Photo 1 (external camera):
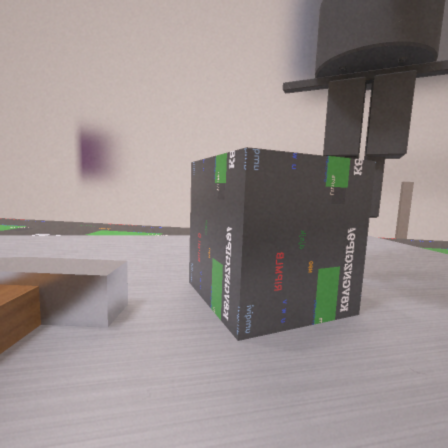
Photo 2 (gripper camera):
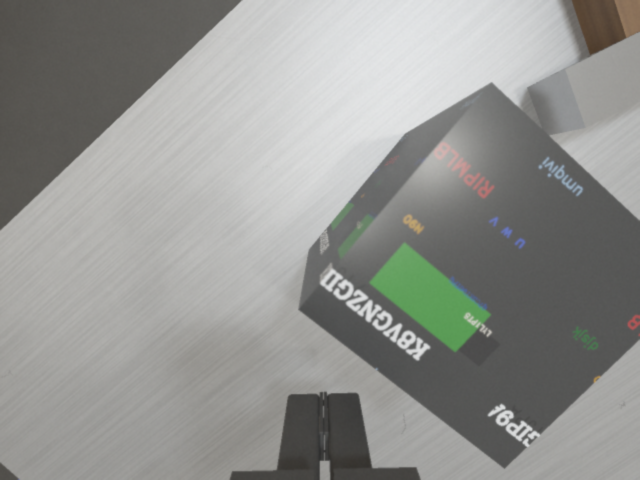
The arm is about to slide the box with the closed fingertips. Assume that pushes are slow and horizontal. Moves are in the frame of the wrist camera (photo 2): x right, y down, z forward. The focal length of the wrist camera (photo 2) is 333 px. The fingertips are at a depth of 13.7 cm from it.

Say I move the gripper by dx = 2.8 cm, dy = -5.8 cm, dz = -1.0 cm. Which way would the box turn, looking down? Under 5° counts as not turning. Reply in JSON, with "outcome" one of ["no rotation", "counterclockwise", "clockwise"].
{"outcome": "clockwise"}
